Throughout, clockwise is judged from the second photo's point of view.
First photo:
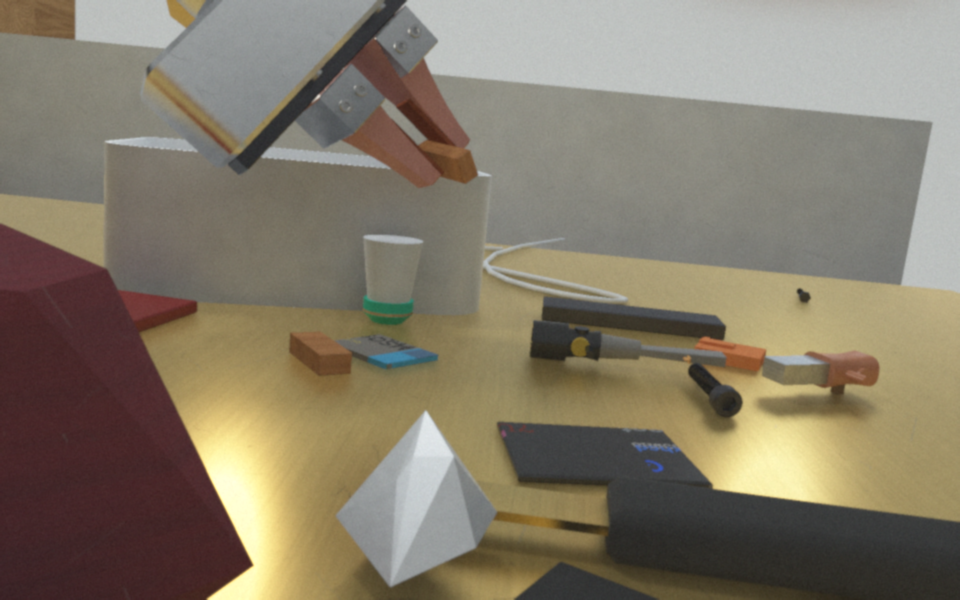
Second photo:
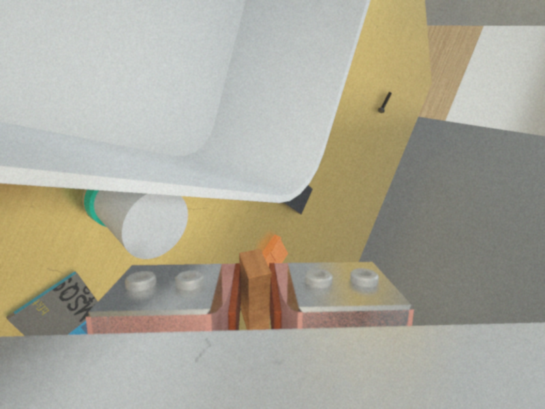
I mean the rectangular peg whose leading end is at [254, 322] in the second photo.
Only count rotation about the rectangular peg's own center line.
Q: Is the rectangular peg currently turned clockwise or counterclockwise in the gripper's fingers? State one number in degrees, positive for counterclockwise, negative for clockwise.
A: 17
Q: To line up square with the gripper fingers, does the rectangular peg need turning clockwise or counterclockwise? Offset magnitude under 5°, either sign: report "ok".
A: Clockwise
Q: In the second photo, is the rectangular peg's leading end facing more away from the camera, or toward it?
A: Away
